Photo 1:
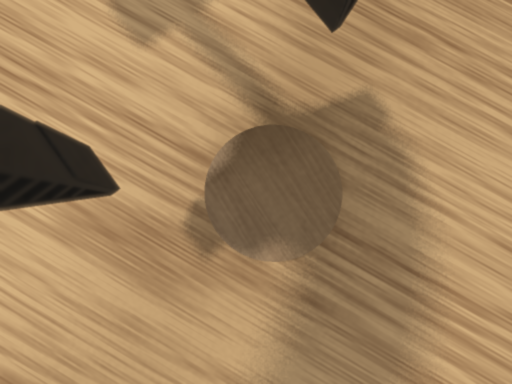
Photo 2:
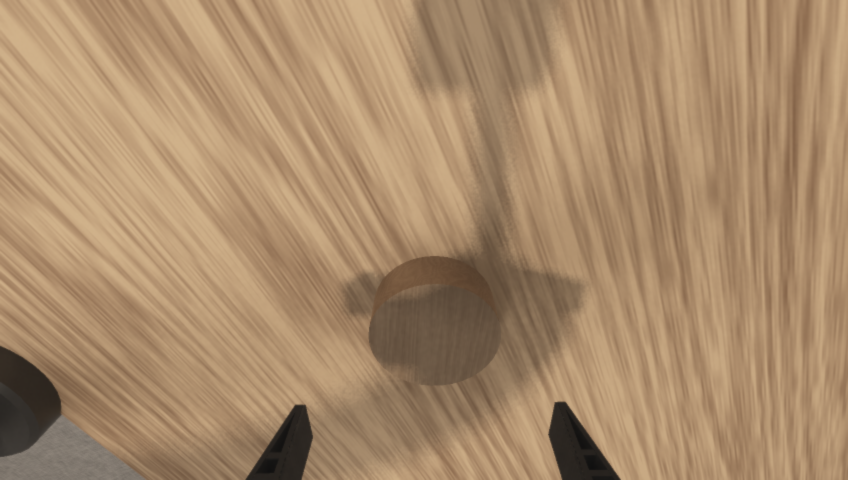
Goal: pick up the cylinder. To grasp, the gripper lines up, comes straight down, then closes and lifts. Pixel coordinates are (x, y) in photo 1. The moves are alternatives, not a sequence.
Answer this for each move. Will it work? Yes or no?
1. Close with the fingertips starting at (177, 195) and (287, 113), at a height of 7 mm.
No
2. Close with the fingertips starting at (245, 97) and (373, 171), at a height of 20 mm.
No
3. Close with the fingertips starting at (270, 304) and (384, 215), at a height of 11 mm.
No
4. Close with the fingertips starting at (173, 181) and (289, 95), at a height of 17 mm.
No
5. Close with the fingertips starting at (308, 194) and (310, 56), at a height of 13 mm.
No
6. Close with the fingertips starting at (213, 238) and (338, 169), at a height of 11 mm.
Yes
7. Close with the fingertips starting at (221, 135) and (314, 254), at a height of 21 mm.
Yes
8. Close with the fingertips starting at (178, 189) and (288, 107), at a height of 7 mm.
No
